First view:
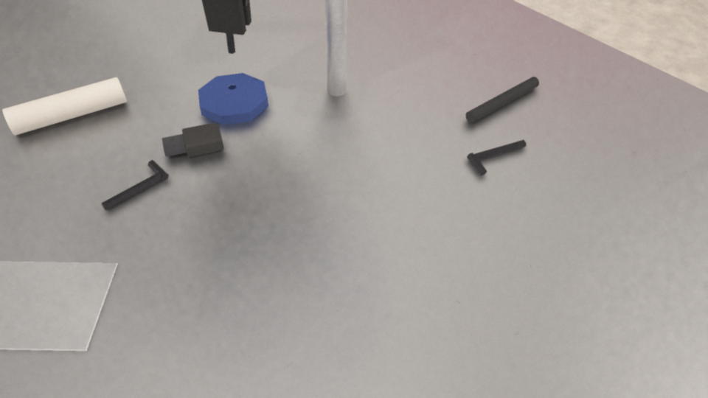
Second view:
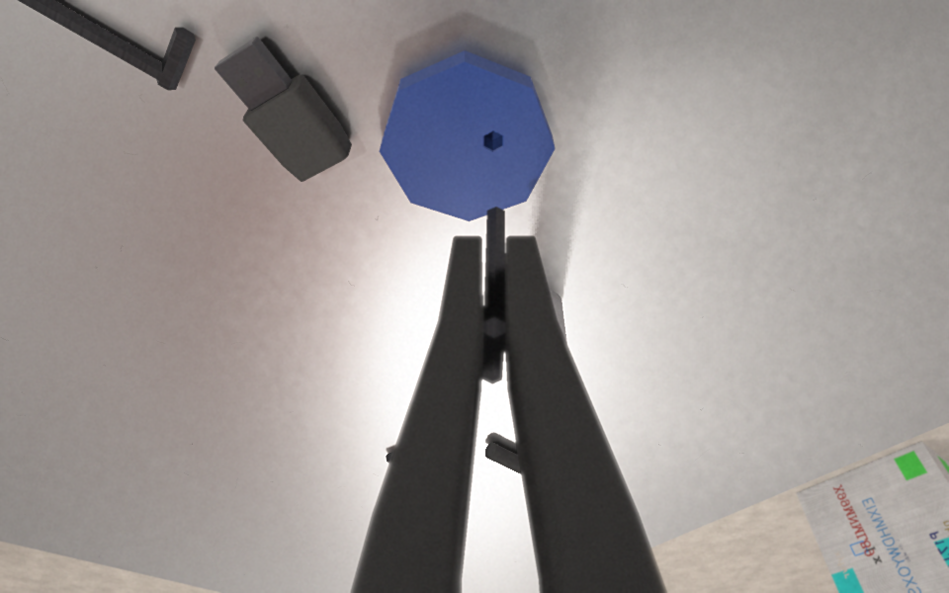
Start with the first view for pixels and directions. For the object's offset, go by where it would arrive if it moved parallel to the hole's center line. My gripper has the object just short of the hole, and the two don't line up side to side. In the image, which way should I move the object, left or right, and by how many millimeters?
Left, 3.4 mm
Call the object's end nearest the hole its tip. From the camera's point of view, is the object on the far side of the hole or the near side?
The near side
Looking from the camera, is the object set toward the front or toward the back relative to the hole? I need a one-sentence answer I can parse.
It is set toward the front.
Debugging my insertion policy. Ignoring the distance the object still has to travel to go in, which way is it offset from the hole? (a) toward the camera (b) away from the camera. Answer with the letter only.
a
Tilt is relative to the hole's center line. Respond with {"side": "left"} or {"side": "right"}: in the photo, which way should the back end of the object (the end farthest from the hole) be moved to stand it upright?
{"side": "left"}
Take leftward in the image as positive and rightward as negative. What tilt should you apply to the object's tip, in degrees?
-2.1°
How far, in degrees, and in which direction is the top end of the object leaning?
2.1° to the right
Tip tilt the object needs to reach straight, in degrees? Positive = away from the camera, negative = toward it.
-3.2°
